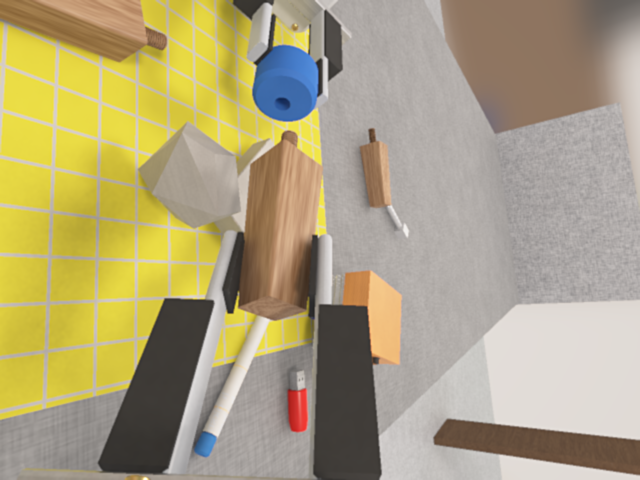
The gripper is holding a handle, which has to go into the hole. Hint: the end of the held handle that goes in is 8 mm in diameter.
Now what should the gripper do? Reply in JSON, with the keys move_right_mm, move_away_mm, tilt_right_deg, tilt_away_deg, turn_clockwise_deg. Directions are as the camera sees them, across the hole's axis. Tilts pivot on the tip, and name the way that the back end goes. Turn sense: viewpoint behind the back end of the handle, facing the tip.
{"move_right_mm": -5.3, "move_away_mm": 7.9, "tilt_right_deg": 0, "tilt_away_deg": 0, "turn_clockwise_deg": 0}

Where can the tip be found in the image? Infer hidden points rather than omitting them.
(289, 135)

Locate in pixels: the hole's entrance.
(282, 104)

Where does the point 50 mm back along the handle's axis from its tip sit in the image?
(280, 226)

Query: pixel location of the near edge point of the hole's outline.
(283, 97)

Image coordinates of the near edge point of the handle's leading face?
(290, 129)

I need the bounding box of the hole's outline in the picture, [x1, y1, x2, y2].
[274, 97, 290, 110]

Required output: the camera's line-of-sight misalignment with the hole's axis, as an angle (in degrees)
41°

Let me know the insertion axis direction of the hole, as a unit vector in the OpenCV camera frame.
[0.03, -0.86, 0.51]

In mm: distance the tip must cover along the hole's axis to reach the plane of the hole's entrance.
29.9 mm

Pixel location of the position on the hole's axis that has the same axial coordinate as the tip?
(277, 146)

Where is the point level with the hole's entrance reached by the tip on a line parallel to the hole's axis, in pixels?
(294, 93)
